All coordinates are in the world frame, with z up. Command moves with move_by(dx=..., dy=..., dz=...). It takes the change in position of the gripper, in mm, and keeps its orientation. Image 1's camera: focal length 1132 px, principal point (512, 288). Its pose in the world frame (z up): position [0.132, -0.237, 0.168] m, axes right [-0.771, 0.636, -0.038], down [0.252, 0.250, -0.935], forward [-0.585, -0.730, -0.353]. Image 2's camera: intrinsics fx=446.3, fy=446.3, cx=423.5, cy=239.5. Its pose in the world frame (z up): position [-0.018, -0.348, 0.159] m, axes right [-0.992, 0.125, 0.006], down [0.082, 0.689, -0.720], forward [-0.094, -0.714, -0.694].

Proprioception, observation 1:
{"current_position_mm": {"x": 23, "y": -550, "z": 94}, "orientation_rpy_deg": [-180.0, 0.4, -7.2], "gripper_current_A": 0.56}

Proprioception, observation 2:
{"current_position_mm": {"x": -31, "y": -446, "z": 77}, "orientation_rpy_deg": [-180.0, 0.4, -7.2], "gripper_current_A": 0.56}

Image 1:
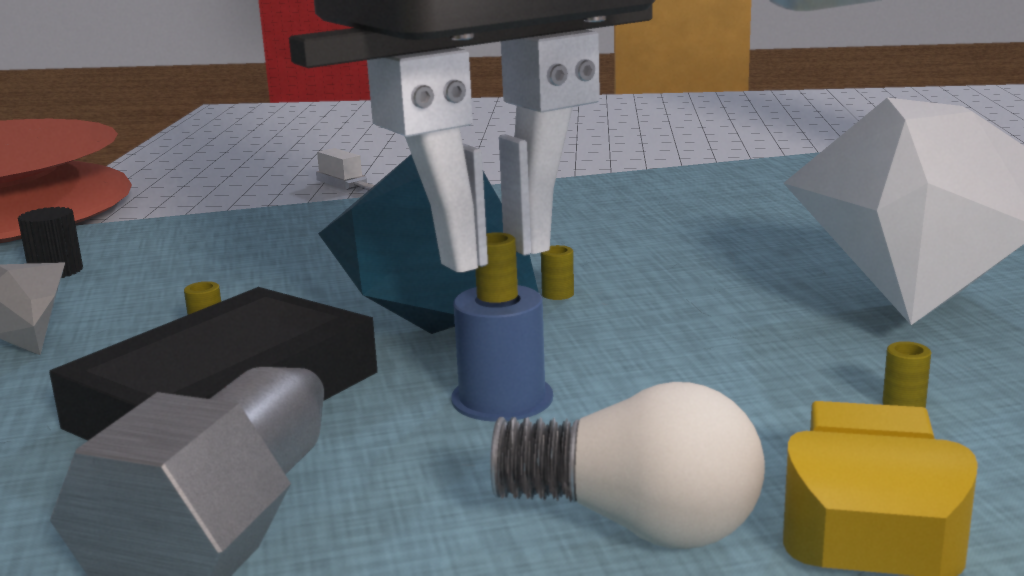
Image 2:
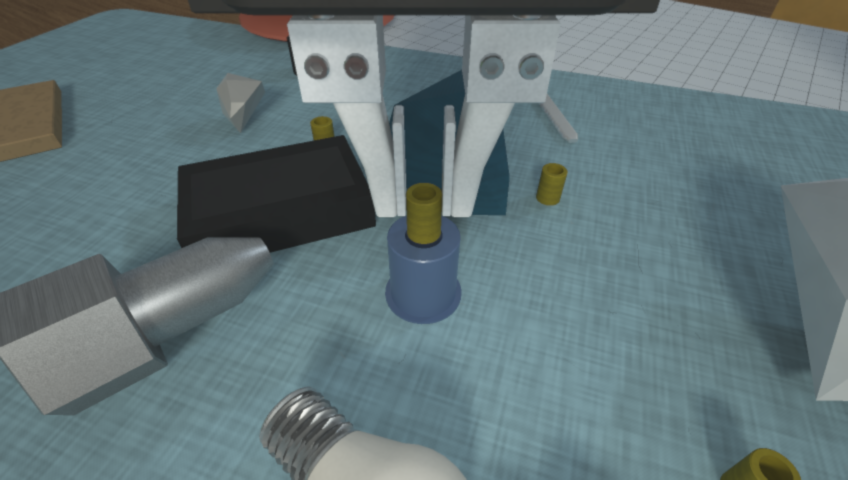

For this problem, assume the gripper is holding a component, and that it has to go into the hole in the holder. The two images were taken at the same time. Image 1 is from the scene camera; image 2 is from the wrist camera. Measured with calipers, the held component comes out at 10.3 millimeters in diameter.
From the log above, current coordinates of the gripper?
{"x": -31, "y": -446, "z": 77}
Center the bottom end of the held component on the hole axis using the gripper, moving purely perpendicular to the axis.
move_by(dx=0, dy=0, dz=0)
